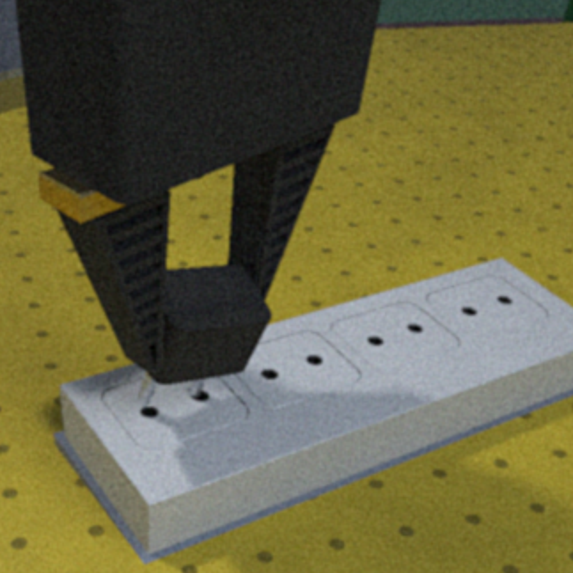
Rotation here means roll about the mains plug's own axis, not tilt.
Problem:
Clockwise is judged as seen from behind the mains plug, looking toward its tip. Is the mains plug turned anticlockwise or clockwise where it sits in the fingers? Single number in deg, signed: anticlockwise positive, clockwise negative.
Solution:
-16
